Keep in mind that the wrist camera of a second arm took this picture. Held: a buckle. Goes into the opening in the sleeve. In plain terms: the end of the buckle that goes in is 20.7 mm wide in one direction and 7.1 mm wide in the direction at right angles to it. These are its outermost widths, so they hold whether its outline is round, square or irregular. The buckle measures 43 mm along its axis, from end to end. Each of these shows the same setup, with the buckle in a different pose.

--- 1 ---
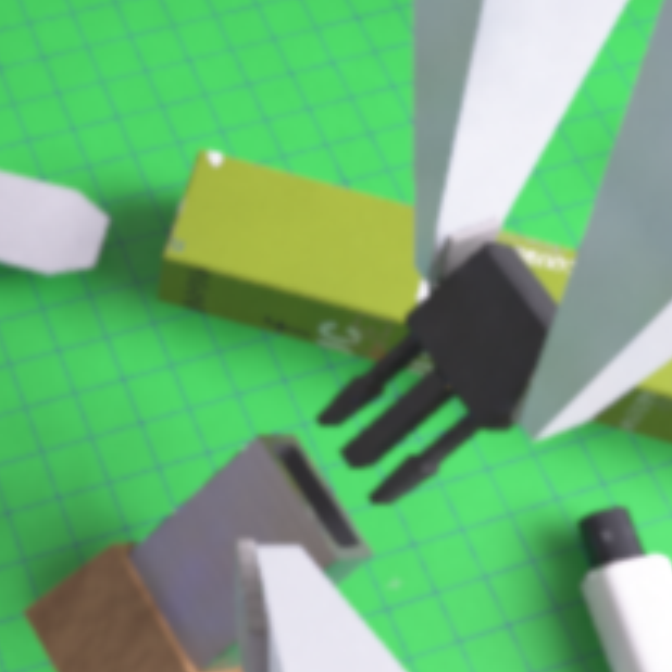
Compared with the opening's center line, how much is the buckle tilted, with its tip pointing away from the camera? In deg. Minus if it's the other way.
0

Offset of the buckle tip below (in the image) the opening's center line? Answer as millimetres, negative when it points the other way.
-0.2

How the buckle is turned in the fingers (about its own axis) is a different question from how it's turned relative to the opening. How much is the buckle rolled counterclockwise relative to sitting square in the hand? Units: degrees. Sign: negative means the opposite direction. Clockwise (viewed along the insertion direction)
5
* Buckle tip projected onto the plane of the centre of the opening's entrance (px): (315, 493)

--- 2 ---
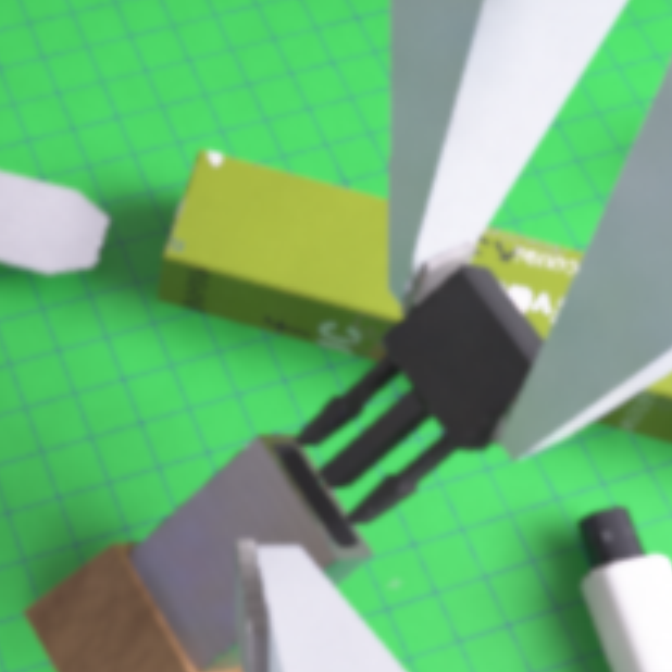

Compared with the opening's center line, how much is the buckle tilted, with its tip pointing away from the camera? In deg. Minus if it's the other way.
0

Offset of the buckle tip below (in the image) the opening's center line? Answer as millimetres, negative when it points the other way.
0.0

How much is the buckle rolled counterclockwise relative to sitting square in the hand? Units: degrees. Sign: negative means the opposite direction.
0
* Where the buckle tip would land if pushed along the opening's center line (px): (315, 494)

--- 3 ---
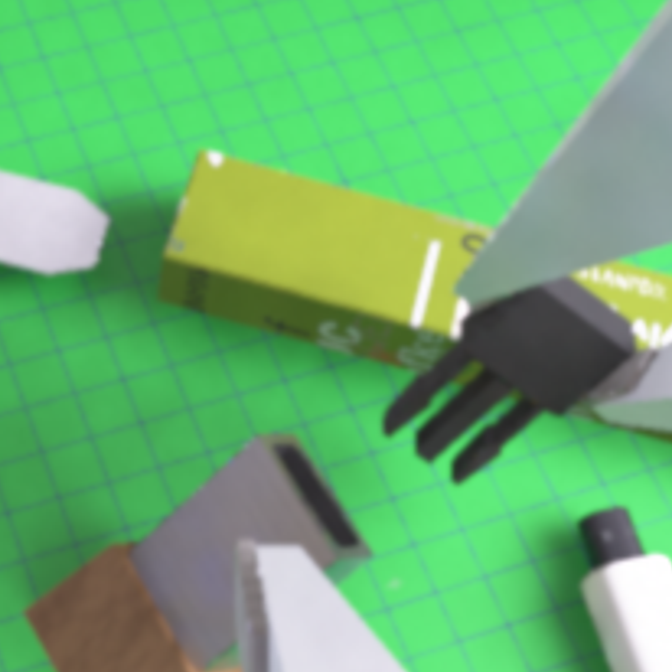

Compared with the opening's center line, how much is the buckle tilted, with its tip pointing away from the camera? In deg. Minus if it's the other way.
6

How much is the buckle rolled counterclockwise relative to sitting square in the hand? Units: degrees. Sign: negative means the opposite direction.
8
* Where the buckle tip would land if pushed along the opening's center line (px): (392, 472)

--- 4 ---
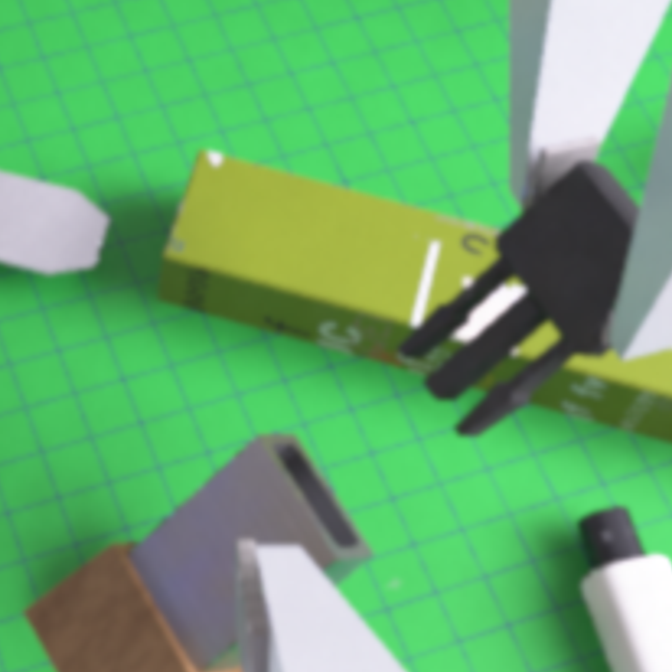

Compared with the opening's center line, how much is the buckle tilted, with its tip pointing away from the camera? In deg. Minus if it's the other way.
0

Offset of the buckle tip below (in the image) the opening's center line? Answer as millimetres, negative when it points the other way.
0.4

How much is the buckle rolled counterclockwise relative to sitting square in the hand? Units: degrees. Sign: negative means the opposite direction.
14
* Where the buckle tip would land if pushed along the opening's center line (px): (317, 496)

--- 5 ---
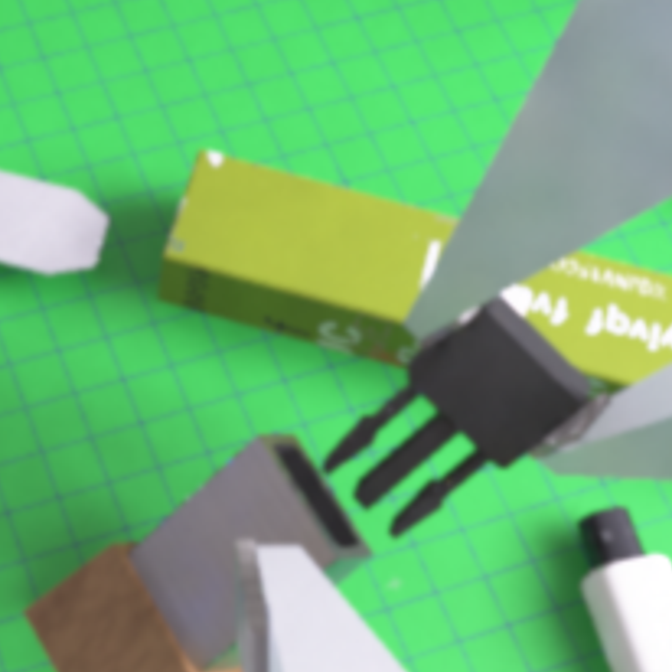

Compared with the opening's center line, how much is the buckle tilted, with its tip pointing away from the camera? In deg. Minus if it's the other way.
0

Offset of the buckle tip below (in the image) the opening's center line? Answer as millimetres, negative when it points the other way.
5.4

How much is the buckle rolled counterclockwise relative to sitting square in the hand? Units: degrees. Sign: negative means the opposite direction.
3
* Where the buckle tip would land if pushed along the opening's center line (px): (360, 497)

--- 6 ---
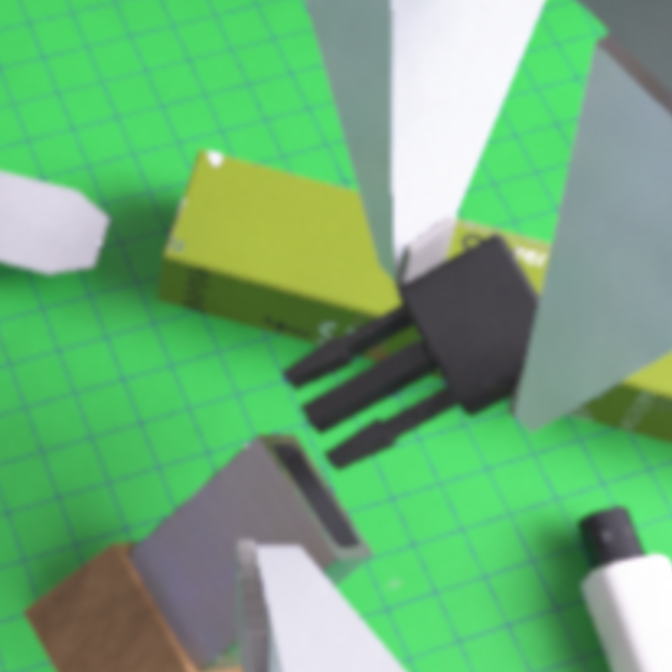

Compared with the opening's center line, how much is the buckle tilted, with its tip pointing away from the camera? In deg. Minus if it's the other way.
-19

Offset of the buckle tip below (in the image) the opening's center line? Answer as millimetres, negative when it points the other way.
-10.1

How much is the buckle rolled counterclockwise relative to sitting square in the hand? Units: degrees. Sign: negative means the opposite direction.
-6
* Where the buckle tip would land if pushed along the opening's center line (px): (274, 452)

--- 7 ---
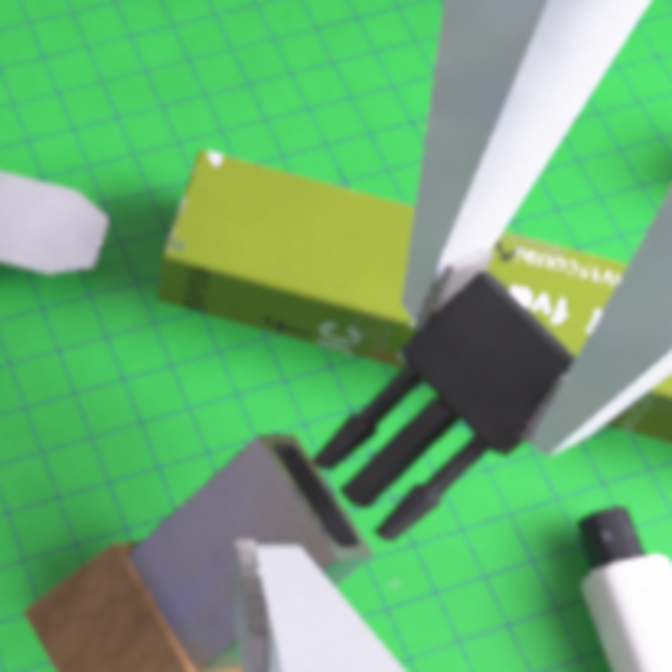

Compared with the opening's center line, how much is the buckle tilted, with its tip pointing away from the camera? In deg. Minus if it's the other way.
-13

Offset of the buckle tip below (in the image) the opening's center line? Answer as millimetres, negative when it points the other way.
4.8

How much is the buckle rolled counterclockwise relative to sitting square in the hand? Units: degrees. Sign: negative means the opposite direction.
0
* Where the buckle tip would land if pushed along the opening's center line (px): (331, 518)

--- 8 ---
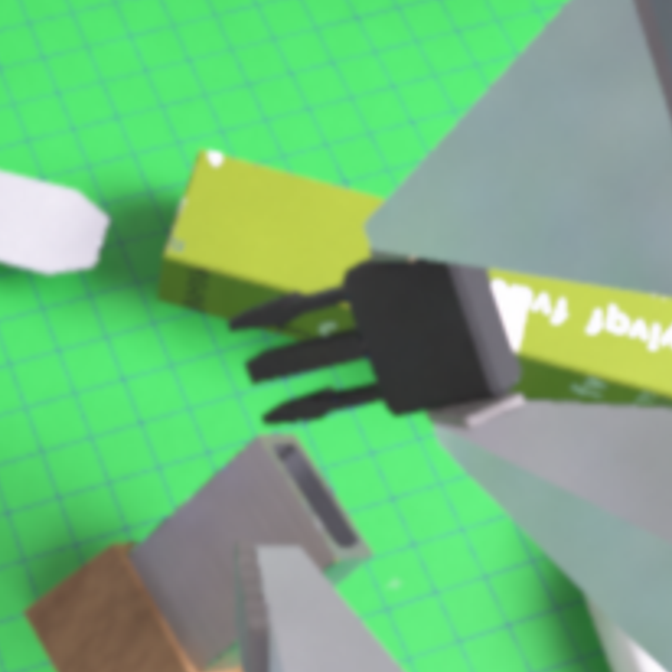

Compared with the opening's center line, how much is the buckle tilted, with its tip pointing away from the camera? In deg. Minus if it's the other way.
14

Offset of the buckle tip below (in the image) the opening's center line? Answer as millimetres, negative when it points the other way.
-22.5

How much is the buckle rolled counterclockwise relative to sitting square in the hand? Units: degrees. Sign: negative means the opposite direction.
0
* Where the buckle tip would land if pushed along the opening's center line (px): (208, 412)
